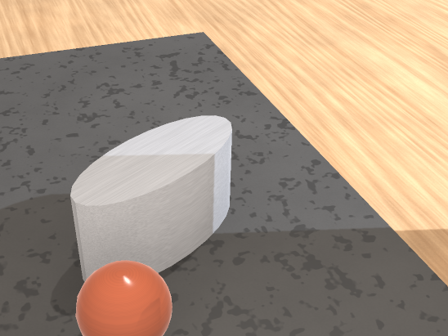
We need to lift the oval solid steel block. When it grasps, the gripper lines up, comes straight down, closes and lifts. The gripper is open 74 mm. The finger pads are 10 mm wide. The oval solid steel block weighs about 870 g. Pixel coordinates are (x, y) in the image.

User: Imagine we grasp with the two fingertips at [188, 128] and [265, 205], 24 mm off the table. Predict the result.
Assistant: It slips out of the fingers as they lift.
